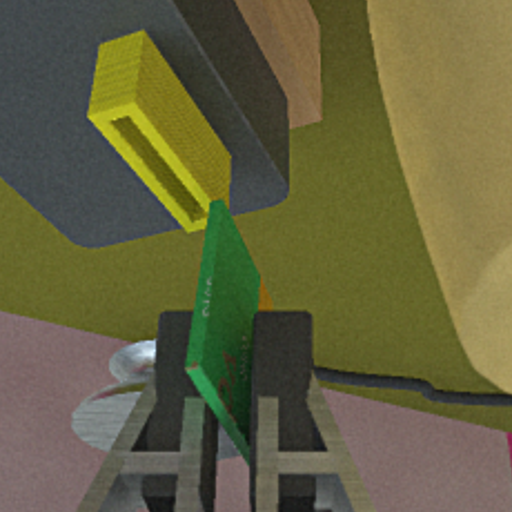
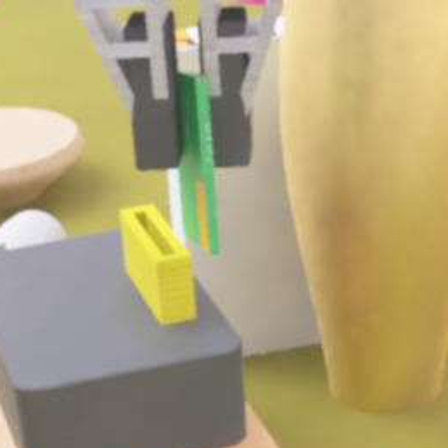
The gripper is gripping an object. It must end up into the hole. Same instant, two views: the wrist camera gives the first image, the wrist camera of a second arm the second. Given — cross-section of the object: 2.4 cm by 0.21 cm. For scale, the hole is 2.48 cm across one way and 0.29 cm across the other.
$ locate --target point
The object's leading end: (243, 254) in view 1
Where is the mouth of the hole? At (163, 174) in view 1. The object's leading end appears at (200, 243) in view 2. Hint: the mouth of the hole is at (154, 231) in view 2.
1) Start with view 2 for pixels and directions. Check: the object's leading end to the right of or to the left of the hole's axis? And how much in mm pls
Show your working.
Leading end at (200, 243), hole at (154, 231)
Gap along the axis ≈ 3.8 mm
Pushed straight in, it lands at (202, 261)
Its miss has a component of 45.3 px to the right
Scale that way ≈ 5.0 px/mm
Offset = 45.3 / 5.0 = 9.1 mm
Final answer: right, 9.1 mm
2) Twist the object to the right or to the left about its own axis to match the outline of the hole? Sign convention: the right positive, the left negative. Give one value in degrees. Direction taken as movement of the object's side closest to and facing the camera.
+4
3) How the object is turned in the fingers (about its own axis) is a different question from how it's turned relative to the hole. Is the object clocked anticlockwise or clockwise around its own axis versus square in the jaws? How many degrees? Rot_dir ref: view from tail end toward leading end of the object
anticlockwise, 18°
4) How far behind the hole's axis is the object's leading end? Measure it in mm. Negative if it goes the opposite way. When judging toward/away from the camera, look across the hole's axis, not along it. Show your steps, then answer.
View 2: leading end at (200, 243), hole at (154, 231)
View 1: leading end at (243, 254), hole at (163, 174)
Let g be the gap along the axis, d the offset away from view 2's camera, and s the offset to the right in view 2
s ≈ 9.1 mm
In view 2 it looks -3.0 mm out along the axis: 0.92 g + 0.38 d - 0.01 s = -3.0
In view 1 it looks 11.2 mm out along the axis: 0.78 g - 0.59 d - 0.19 s = 11.2
Solving: g = 3.8 mm, d = -16.9 mm
Final answer: -16.9
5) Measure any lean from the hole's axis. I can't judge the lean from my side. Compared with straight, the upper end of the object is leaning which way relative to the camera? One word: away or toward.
away
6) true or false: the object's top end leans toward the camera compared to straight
false
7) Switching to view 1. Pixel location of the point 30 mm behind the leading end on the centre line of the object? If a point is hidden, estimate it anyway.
(228, 410)
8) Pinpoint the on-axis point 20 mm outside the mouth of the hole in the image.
(152, 291)
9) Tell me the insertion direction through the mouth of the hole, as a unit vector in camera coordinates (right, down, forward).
[0.00, -0.85, 0.53]
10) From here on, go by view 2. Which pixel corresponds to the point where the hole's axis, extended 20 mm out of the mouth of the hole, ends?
(145, 136)
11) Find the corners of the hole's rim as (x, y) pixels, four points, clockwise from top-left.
(132, 212), (145, 209), (177, 253), (163, 255)
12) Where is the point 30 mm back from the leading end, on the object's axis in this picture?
(187, 83)
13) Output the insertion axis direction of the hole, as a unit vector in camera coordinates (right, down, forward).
[0.07, 0.83, 0.55]
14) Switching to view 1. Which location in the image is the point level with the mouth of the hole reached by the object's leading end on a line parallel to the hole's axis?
(244, 235)
